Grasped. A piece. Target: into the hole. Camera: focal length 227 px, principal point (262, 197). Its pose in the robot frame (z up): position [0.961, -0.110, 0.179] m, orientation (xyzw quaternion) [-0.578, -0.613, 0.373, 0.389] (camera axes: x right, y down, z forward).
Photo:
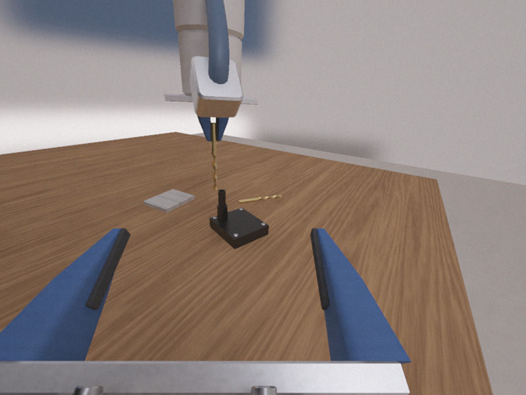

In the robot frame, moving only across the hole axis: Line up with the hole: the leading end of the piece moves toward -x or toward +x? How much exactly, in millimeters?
Can't tell exactly from this view: probably between 10 mm -x and 3 mm +x. I'd look again from closer, or from another side.
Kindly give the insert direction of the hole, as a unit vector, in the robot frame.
[0.00, 0.00, -1.00]
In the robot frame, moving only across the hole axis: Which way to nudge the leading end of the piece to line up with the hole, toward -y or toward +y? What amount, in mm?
8 mm +y
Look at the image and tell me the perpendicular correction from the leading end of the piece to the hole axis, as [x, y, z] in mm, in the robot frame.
[-4.2, 7.7, 0.0]
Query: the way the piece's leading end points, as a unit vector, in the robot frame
[-0.01, -0.02, -1.00]
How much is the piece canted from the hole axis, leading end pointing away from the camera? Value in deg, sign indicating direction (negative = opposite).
1
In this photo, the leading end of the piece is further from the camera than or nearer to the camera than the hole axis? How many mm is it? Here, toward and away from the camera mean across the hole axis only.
Can't tell exactly from this view: probably between 8 mm nearer and 6 mm further. I'd look again from closer, or from another side.
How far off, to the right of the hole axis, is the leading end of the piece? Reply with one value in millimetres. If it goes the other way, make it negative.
-8
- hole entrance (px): (221, 190)
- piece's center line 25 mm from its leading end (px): (214, 171)
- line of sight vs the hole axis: 67 degrees
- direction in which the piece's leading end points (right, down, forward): [-0.06, 0.90, 0.43]
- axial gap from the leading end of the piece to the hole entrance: 3 mm
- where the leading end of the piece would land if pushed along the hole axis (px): (215, 191)
